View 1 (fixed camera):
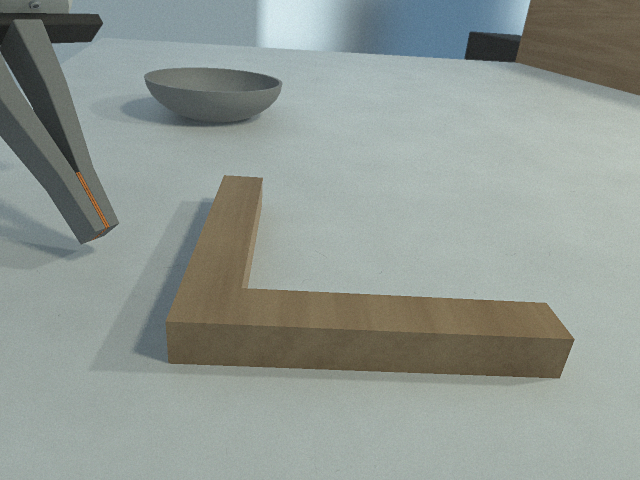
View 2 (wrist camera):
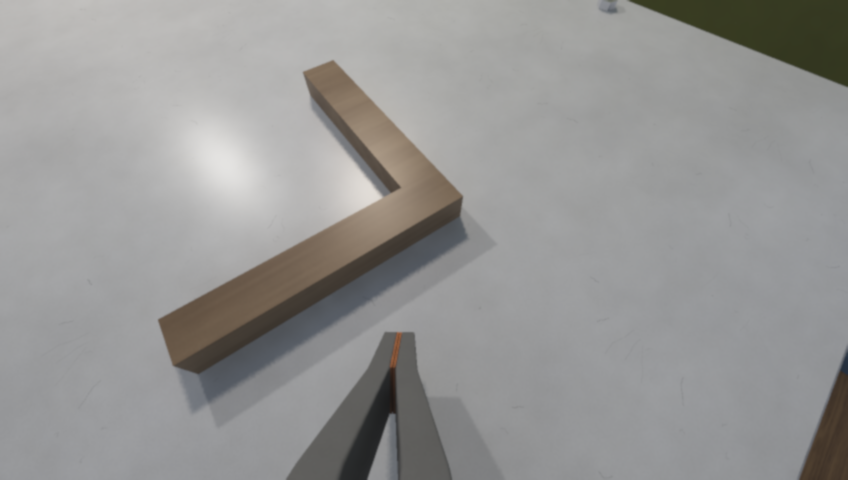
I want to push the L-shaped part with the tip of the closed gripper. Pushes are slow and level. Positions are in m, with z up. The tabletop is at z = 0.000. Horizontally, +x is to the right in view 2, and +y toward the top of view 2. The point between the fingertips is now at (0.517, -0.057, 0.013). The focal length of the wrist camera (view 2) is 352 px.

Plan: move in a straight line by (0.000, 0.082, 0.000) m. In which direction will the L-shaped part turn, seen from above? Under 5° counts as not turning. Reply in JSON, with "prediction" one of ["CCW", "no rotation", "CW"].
{"prediction": "CCW"}
